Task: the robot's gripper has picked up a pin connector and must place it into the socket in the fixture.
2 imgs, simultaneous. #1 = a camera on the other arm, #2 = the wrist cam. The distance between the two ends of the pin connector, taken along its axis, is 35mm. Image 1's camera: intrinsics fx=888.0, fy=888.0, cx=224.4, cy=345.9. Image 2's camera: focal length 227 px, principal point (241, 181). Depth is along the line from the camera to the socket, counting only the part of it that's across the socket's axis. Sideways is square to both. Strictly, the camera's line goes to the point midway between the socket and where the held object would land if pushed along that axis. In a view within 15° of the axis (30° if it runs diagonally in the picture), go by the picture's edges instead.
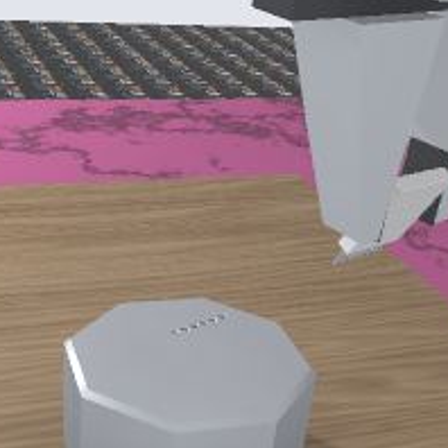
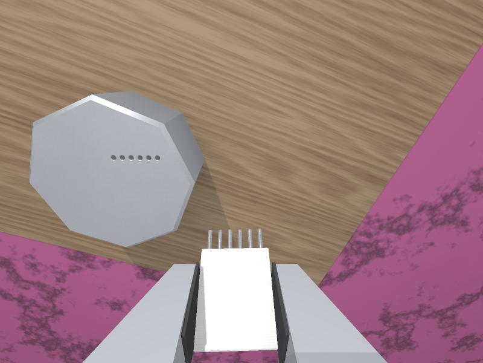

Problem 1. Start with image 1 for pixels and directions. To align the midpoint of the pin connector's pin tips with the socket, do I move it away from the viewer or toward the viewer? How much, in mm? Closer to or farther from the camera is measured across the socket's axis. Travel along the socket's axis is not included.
Toward, 15.9 mm
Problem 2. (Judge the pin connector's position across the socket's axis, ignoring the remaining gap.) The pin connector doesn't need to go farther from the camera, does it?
No, it doesn't.
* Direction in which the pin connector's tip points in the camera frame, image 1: [-0.42, 0.52, 0.74]
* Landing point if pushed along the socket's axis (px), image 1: (342, 318)
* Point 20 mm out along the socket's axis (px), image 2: (110, 177)
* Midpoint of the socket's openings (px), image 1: (198, 324)
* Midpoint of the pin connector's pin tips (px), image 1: (354, 256)
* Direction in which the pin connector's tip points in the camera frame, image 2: [-0.02, -0.81, 0.59]
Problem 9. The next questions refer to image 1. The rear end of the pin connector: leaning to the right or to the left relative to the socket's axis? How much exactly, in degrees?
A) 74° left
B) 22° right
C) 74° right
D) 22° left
B
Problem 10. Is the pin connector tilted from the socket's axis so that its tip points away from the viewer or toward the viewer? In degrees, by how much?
Away, 21°
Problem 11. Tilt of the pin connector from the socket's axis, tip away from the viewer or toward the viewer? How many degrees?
Away, 21°
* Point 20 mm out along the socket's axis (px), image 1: (204, 261)
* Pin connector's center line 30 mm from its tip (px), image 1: (414, 189)
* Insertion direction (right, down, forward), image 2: [-0.02, -0.40, 0.91]
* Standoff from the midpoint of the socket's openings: 20.7 mm
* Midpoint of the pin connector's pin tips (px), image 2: (235, 230)
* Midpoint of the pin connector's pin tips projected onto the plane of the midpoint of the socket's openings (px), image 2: (235, 202)
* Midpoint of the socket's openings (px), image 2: (135, 157)
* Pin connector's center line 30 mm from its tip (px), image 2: (235, 330)
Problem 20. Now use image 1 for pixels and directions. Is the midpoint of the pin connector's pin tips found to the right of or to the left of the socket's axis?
Right
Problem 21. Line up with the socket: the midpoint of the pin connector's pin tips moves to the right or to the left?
Left
